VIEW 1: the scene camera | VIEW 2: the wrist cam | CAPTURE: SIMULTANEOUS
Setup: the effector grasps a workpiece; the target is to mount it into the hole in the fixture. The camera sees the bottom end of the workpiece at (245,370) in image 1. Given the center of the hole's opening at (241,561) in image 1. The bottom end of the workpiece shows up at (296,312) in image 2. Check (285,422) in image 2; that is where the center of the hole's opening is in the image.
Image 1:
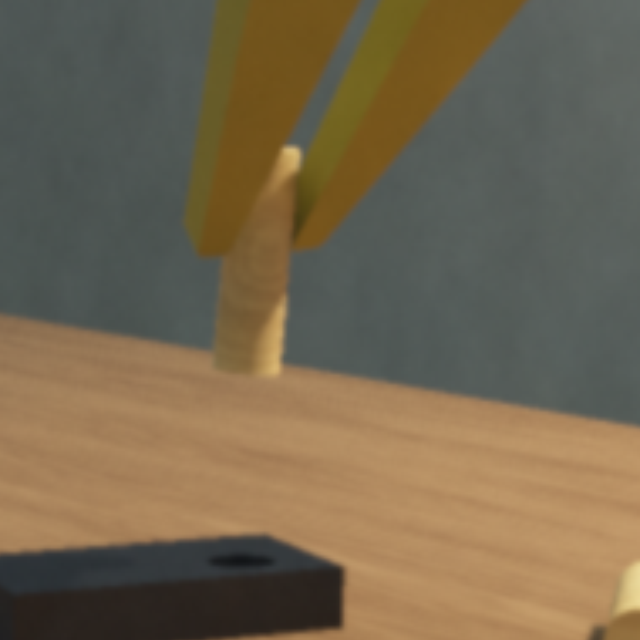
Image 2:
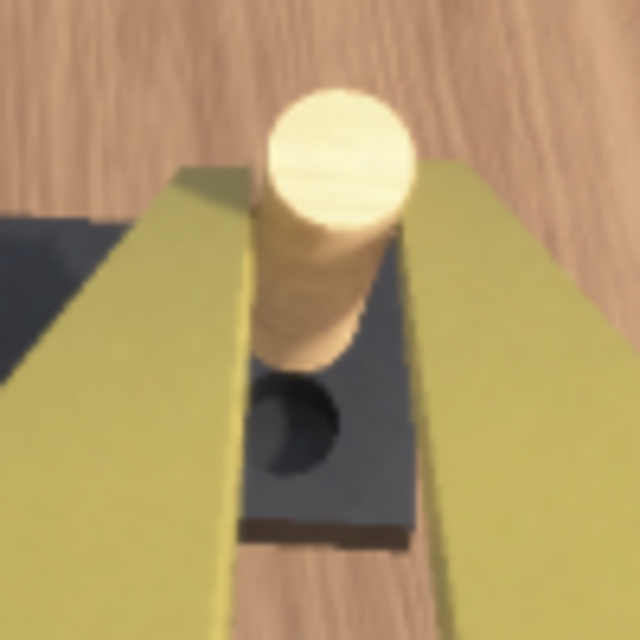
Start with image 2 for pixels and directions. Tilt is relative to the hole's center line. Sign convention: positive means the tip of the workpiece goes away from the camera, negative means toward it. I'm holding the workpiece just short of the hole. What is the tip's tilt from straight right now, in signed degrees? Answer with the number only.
3

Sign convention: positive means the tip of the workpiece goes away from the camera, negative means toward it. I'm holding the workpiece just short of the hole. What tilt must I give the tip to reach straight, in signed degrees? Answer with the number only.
-3

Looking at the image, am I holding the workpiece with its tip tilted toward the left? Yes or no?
Yes

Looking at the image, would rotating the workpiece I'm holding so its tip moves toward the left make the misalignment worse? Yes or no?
Yes

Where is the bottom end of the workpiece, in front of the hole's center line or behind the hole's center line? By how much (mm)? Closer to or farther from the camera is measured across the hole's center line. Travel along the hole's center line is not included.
0.1 mm behind

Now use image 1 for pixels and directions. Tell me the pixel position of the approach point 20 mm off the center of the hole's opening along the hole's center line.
(243,456)

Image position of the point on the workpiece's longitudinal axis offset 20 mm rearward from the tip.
(255,265)

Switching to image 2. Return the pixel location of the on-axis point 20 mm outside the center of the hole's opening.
(290,366)

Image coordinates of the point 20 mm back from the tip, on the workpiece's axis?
(315,247)

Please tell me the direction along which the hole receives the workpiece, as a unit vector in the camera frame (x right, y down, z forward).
[-0.04, 0.53, 0.85]

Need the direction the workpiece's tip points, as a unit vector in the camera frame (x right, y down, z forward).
[-0.10, 0.49, 0.87]

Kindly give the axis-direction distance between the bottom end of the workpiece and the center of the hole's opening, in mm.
36.4

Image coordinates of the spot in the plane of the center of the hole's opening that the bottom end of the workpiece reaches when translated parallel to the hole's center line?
(287,421)

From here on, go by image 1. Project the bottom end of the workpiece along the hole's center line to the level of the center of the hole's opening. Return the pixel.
(242,561)
